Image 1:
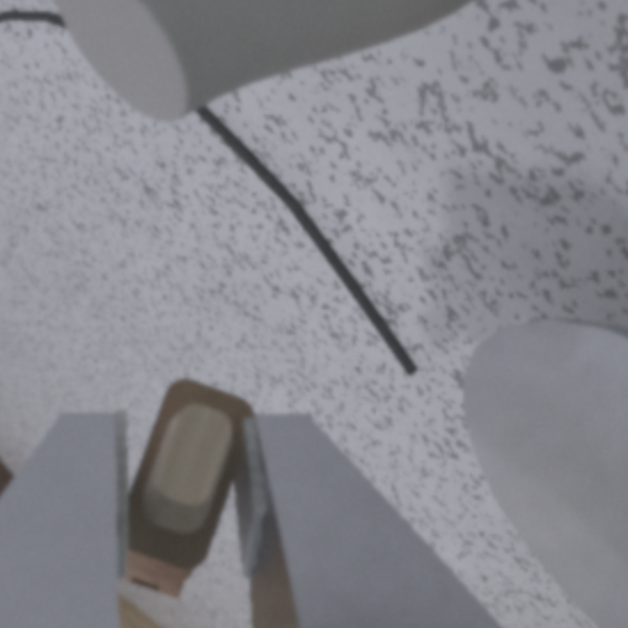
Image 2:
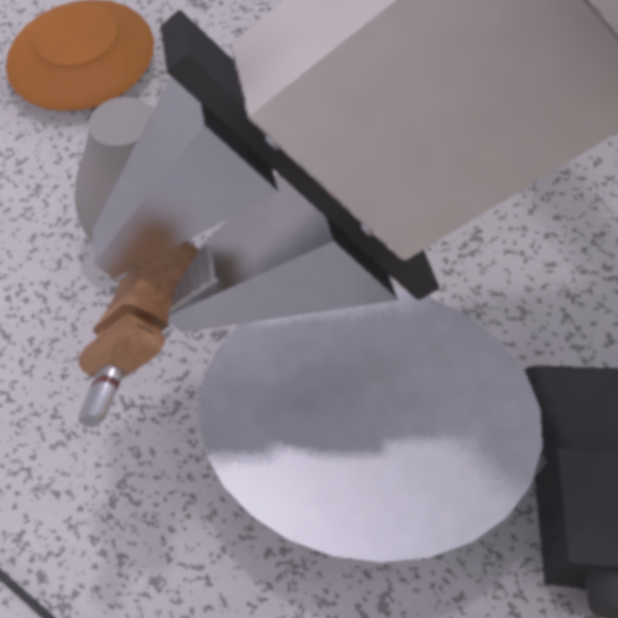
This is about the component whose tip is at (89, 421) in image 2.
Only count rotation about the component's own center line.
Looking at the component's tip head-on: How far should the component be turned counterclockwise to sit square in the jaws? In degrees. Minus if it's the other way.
-20.0
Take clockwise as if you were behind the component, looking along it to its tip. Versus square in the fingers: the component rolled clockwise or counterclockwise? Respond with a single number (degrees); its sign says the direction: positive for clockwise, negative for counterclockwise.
20.0
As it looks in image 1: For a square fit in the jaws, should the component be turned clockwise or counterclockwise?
Counterclockwise
